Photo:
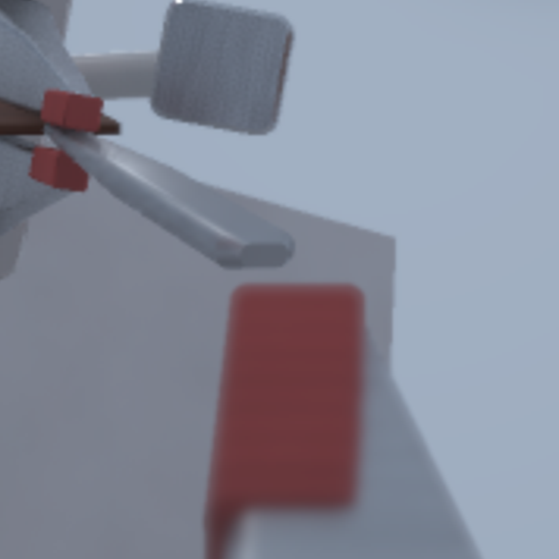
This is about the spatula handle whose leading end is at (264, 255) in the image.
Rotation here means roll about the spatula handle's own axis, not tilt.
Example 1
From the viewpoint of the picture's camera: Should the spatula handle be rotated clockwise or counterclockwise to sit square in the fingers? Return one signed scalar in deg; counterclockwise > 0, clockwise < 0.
-9.7

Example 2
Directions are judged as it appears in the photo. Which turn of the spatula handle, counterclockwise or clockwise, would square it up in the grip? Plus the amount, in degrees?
clockwise, 9.7 degrees

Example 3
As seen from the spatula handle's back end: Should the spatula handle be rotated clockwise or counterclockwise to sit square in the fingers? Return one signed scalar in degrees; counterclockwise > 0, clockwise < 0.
9.7

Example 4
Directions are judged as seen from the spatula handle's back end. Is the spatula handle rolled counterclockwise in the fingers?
no
